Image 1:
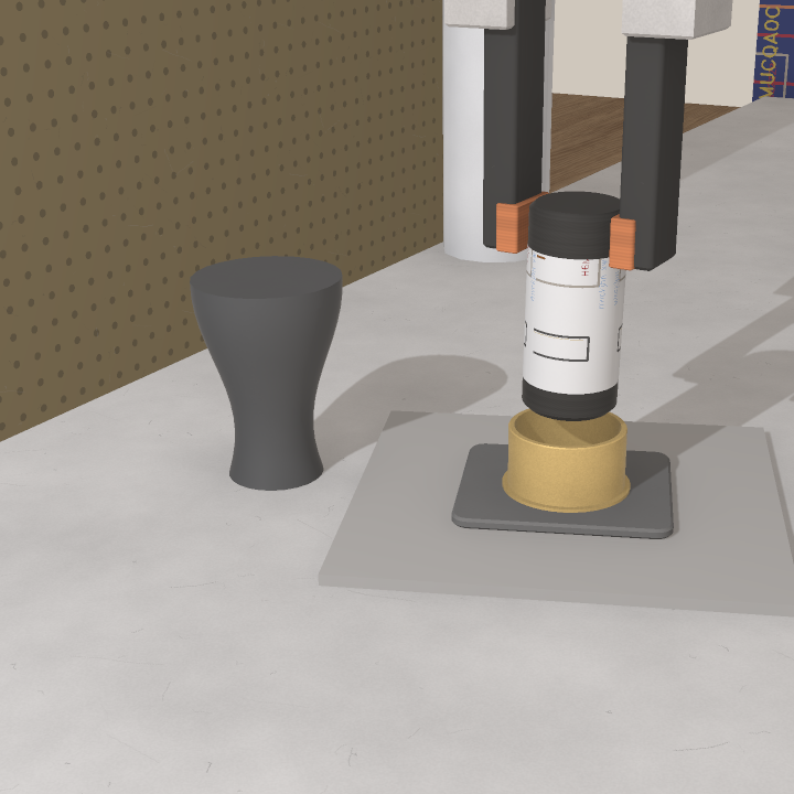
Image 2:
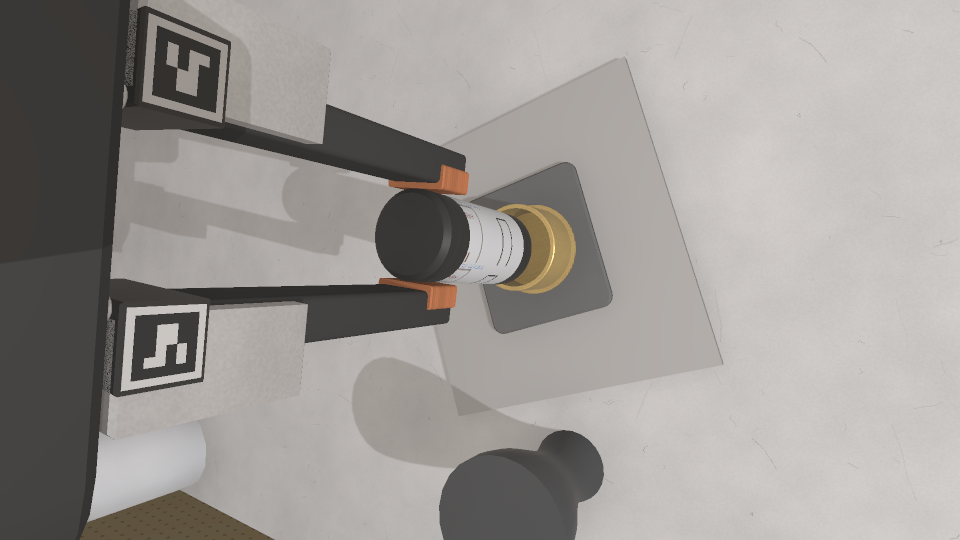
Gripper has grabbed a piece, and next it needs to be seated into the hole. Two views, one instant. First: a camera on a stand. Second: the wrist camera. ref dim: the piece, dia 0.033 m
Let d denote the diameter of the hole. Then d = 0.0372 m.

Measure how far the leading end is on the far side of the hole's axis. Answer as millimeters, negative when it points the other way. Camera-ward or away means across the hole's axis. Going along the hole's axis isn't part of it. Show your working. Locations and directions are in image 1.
Image 1: leading end at (568, 404), hole at (567, 425)
Image 2: leading end at (500, 249), hole at (513, 247)
Let g be the gap along the axis, d the offset away from image 1's camera, and s the offset to the right in image 1
s ≈ 0.2 mm
In image 1 it looks 7.3 mm out along the axis: 0.92 g + 0.38 d = 7.3
In image 2 it looks 6.0 mm out along the axis: 0.44 g + 0.81 d + 0.38 s = 6.0
Solving: g = 6.3 mm, d = 3.9 mm
Final answer: 3.9

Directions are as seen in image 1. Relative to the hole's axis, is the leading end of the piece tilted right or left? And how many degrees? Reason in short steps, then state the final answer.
Leading end at (568, 404)
50 mm back along its center line: (576, 267)
If it were straight, that would be at (573, 266)
The difference has a component of 3.1 px right
At about 3.0 px/mm, that's 3.1 / 3.0 = 1.0 mm
Its tail end leans asin(1.0 / 50) = 1° that way, so its leading end points left
Final answer: left, 1°

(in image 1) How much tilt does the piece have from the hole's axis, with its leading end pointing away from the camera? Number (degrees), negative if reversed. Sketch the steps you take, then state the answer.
If it were straight, the piece would be seen about 68° from end-on
It's seen about 67° from end-on
Its tail end leans 68 - 67 = 1° towards the camera, so its leading end points away from the camera
Final answer: 1
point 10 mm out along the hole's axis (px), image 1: (568, 398)
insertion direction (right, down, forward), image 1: [0.02, 0.93, 0.36]
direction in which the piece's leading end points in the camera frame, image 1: [0.00, 0.92, 0.39]
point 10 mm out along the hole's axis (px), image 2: (504, 246)
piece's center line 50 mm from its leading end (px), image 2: (443, 239)
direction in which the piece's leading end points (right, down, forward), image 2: [0.48, 0.04, 0.88]
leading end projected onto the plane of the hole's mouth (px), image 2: (506, 249)
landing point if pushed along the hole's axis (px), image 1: (568, 421)

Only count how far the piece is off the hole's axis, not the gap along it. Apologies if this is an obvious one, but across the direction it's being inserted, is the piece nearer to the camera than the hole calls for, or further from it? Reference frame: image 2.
further

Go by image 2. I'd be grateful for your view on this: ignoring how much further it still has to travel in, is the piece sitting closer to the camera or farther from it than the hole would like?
farther
